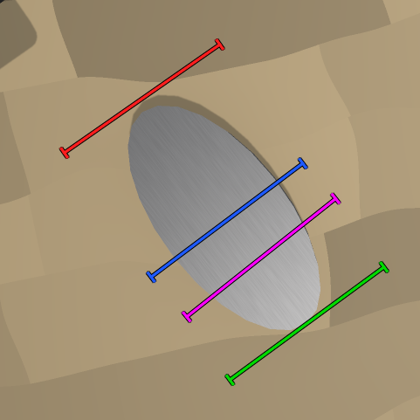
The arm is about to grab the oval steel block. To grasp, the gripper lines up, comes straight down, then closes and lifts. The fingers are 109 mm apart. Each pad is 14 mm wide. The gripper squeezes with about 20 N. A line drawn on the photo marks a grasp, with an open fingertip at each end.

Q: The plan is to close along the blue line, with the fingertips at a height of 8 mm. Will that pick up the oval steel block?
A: Yes.
